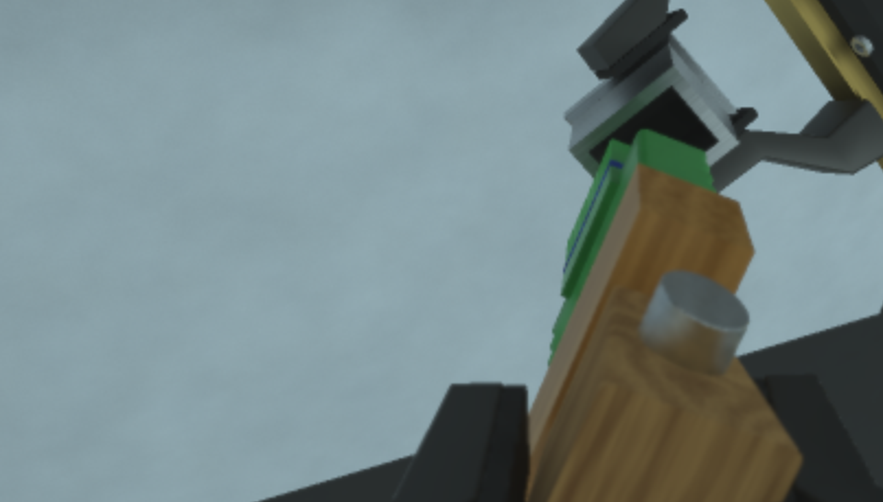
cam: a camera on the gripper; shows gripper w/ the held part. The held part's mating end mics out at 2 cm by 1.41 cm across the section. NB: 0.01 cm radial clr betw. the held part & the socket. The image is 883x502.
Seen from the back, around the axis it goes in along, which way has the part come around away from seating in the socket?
Counterclockwise

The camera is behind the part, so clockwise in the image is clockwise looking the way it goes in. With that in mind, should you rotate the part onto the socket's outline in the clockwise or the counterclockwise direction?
Rotate it in the clockwise direction.

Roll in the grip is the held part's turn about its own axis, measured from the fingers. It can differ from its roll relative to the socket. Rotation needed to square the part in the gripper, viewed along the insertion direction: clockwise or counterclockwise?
Counterclockwise

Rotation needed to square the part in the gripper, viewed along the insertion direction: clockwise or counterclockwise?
Counterclockwise

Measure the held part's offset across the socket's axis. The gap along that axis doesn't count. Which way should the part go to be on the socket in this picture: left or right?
right

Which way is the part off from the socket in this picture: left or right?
left

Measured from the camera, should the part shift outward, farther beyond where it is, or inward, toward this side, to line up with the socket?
Inward

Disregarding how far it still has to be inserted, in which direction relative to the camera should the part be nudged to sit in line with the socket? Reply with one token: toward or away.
toward

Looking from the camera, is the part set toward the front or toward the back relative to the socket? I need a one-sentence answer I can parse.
It is set toward the back.
